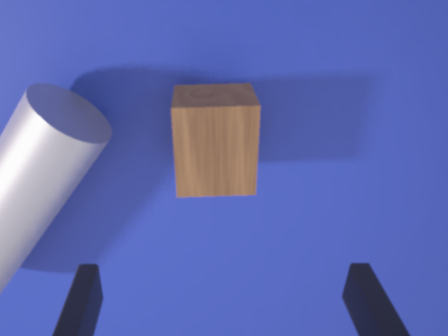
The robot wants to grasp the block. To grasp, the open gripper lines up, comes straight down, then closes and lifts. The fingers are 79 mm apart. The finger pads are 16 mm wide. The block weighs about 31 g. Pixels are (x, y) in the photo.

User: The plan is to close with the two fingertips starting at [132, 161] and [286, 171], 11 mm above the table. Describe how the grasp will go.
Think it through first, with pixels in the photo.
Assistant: Way in: clear.
The fingers overlap it by 21 mm from their tips.
Width at the pads: 37 mm
Once gripped, the pads press on it head-on.
Weight: about 31 g
Center of mass: [214, 139], 19 mm horizontally from the middle of where it's gripped
The pads can hold that.
Answer: It's held firmly, and lifts cleanly.
